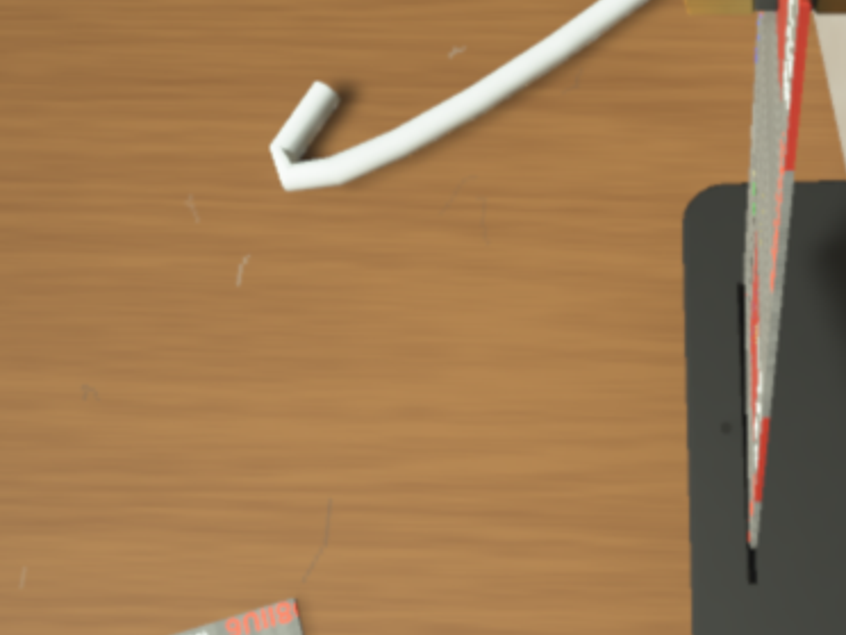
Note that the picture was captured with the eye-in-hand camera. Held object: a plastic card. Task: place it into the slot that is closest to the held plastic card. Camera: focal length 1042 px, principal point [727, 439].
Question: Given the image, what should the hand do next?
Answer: Tilt the plastic card's back end 20° toward the bottom of the picture, pivoting on its tip. Then push it straight in.
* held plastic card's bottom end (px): [750, 391]
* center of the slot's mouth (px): [747, 427]
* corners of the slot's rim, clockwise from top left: [738, 287], [745, 287], [757, 577], [749, 577]
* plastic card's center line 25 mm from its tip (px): [757, 284]
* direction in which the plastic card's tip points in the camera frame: [-0.02, 0.54, 0.84]
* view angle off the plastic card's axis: 35°

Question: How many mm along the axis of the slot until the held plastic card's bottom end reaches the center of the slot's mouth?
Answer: Can't tell exactly when looking along the axis: about 12 to 31 mm. A side view would help.
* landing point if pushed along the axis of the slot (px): [747, 426]
